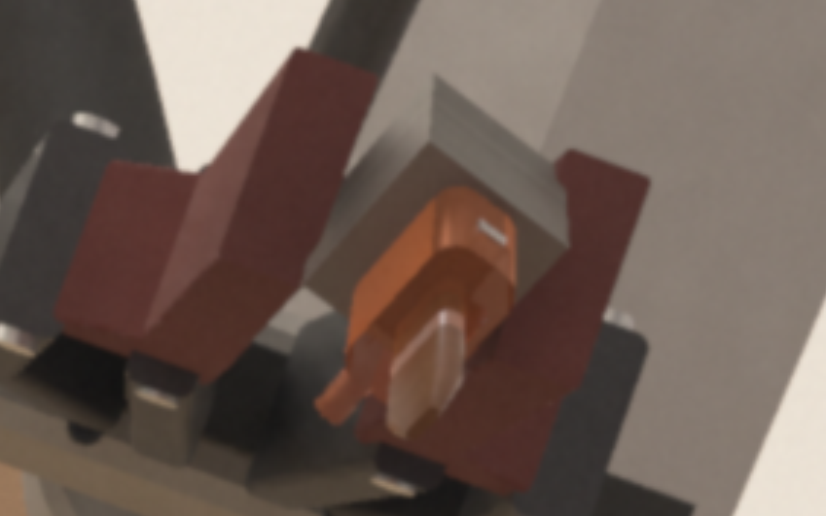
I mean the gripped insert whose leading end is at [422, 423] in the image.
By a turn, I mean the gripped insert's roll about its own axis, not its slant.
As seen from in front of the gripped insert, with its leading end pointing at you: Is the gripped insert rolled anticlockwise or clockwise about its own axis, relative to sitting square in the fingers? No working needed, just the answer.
Clockwise
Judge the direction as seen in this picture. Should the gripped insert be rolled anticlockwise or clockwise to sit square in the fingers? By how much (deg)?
17° anticlockwise
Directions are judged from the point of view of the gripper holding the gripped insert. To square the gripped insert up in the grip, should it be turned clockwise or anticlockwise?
Clockwise
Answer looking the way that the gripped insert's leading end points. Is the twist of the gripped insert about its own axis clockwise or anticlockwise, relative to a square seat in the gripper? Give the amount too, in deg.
17° anticlockwise
